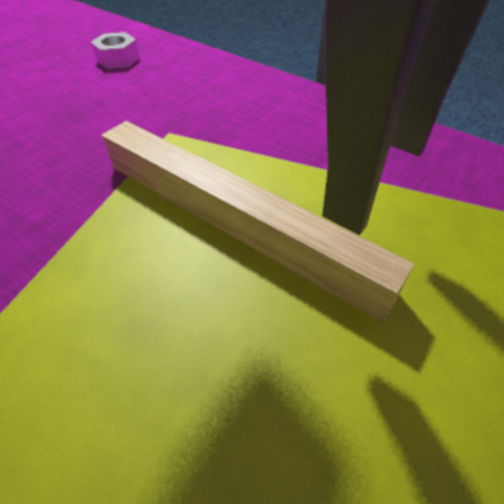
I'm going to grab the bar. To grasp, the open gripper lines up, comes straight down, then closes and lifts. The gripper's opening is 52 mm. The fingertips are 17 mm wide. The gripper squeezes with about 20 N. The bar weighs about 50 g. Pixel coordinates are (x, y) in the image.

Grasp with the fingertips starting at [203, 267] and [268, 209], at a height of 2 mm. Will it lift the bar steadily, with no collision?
Yes
